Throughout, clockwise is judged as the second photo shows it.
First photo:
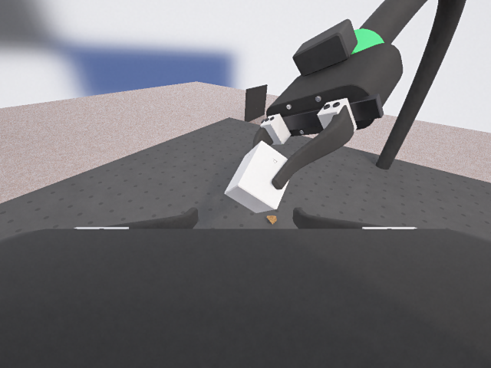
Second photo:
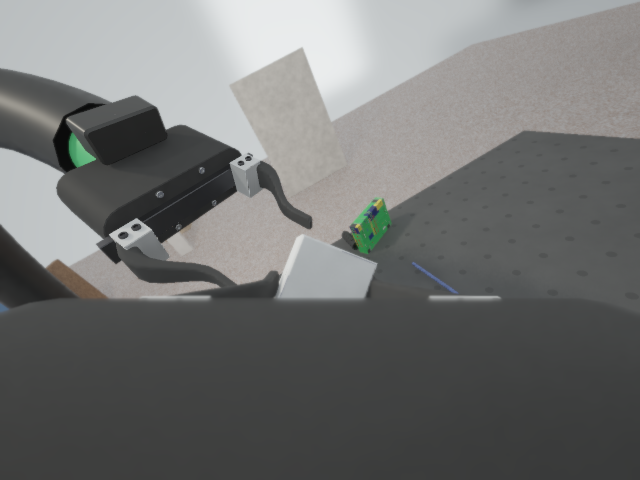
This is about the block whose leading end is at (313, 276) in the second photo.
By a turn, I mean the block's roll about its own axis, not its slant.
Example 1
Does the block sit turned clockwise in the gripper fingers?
Yes

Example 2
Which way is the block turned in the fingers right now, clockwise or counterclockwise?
Clockwise

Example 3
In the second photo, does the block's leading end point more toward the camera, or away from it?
Away
